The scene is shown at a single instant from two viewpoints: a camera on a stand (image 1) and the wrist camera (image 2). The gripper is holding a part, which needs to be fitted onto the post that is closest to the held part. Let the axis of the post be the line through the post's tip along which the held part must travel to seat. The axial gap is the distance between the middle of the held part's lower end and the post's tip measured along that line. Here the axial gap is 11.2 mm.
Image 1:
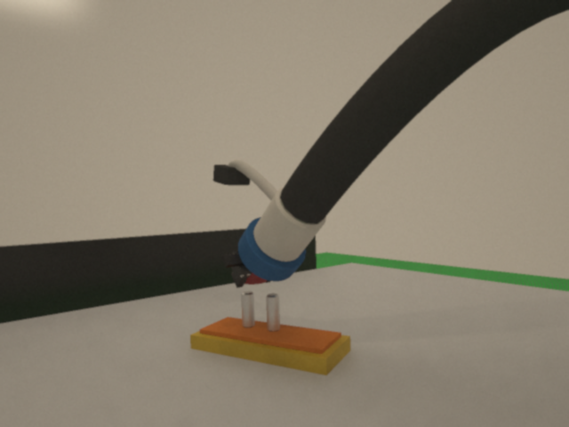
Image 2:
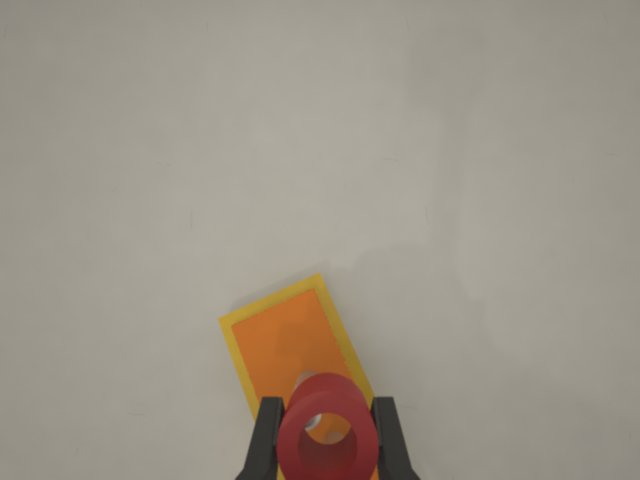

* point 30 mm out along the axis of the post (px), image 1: (246, 267)
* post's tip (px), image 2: (303, 413)
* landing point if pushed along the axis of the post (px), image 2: (327, 406)
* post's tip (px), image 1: (247, 291)
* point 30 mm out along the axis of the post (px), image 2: (296, 450)
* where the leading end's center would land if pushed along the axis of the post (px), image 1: (253, 290)
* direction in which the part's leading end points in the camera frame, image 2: [0.00, 0.17, 0.99]
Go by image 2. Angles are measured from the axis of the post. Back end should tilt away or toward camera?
toward
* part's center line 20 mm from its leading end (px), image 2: (327, 444)
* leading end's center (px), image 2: (327, 416)
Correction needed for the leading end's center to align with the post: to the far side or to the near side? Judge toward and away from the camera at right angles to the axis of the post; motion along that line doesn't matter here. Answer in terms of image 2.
far side
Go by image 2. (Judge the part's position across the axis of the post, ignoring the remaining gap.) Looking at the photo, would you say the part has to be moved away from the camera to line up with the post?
Yes
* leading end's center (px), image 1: (253, 281)
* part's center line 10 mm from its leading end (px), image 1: (253, 273)
